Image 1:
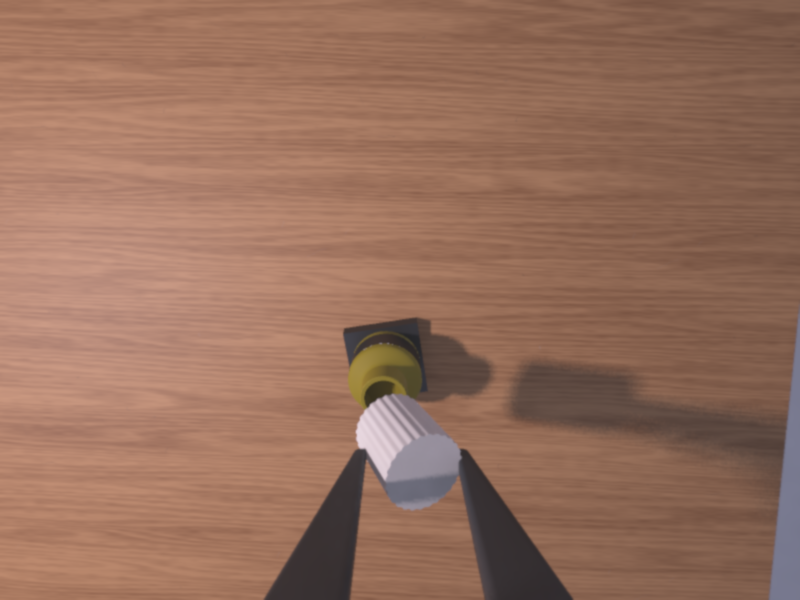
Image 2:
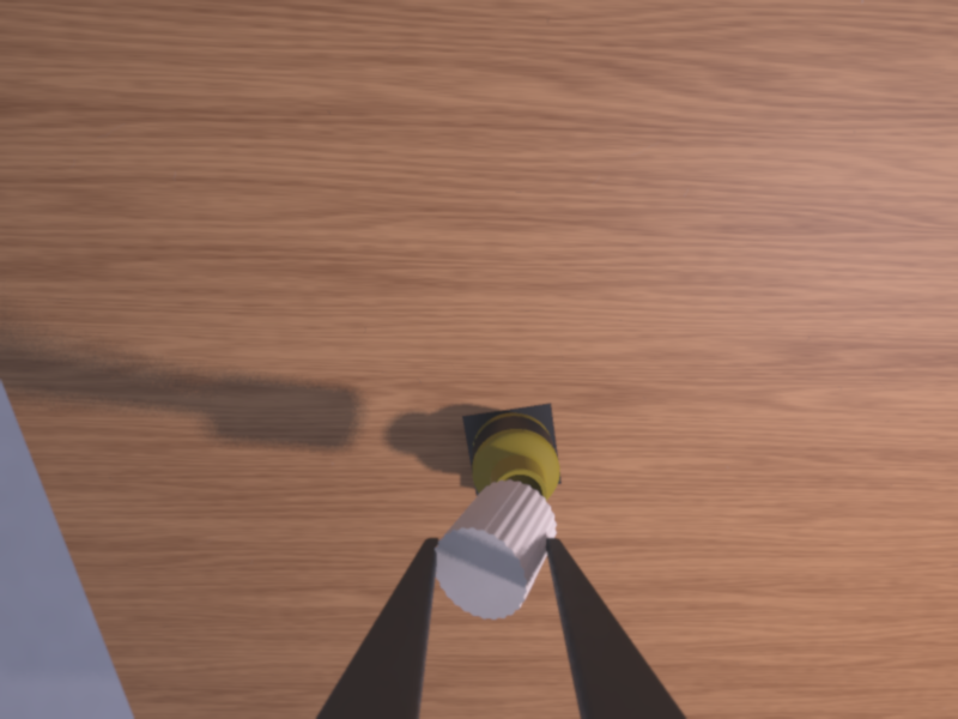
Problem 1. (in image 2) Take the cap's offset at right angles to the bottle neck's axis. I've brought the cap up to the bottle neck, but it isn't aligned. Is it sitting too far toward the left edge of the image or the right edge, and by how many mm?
The left edge, 3.0 mm

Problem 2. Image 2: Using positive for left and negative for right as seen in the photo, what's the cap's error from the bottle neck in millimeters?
+3.0 mm

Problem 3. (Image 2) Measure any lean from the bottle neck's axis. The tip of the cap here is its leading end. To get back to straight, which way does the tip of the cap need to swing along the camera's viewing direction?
Toward the camera

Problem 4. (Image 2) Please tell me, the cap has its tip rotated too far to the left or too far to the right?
Too far to the right.

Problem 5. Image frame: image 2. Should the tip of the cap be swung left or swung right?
It should be swung left.

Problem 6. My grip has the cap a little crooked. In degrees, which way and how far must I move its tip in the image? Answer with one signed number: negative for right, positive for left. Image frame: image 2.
23°

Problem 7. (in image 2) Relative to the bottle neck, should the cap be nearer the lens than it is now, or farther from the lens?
Farther

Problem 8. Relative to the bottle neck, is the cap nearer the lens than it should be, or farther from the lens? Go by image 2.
Nearer
